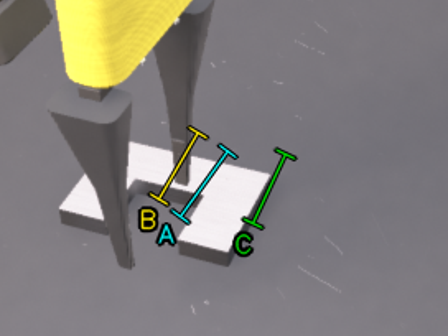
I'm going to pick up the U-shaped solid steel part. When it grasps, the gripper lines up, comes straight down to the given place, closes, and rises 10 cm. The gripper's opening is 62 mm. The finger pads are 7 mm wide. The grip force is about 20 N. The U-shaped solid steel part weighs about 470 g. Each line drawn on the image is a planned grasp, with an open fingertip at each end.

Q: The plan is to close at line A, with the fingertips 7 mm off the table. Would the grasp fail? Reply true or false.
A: false
